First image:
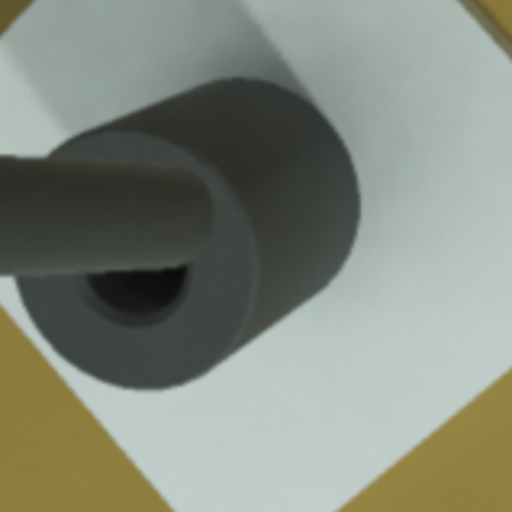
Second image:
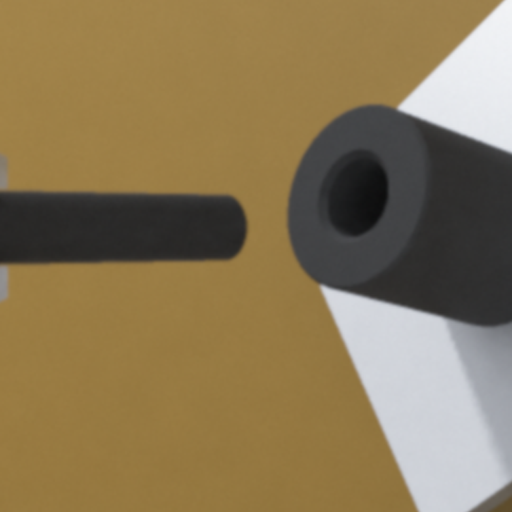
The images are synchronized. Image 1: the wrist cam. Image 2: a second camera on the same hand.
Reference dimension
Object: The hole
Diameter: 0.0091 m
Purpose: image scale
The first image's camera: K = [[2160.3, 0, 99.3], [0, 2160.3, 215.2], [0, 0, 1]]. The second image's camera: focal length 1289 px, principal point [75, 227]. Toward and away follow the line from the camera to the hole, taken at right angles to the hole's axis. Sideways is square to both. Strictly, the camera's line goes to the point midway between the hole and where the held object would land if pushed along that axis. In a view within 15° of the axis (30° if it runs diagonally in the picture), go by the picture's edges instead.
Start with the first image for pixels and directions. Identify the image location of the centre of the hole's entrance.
[129, 260]

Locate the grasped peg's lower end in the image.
[168, 215]

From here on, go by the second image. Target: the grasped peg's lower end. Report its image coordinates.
[228, 227]

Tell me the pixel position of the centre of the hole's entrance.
[352, 195]

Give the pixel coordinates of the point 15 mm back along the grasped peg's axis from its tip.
[119, 227]

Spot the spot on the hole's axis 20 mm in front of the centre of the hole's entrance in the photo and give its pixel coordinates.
[217, 153]

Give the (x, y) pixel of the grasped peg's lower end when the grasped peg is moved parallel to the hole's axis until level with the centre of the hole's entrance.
[293, 245]

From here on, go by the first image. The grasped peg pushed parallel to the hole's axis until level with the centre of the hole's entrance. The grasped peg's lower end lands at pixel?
[220, 188]

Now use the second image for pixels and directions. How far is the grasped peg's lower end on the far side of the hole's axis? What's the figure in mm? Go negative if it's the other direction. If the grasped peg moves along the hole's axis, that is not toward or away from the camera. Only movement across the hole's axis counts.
6.8

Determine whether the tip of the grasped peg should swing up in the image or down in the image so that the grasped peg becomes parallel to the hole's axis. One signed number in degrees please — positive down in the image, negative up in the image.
12

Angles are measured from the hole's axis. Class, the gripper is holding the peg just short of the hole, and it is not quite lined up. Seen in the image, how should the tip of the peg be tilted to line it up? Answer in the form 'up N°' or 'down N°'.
down 12°

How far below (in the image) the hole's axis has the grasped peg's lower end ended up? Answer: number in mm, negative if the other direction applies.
7.3

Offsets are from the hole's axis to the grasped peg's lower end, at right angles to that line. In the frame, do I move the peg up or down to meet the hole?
up

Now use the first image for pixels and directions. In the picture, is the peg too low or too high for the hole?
It's too high in the picture.

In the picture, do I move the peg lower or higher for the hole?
Move it lower in the picture.
